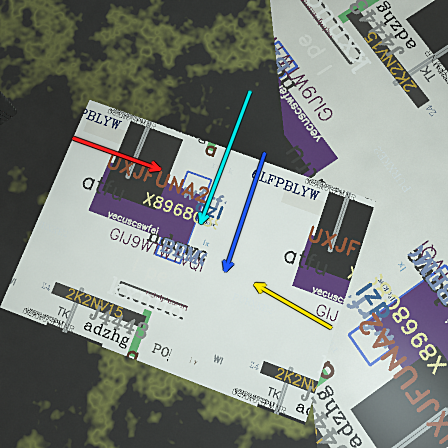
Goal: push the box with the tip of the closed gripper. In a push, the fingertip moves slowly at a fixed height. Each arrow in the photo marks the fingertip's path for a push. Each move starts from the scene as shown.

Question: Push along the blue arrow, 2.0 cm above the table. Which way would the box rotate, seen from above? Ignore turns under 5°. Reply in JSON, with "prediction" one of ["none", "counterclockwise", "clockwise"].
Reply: {"prediction": "clockwise"}

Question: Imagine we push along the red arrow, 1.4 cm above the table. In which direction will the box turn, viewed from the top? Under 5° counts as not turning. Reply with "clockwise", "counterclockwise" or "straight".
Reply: clockwise
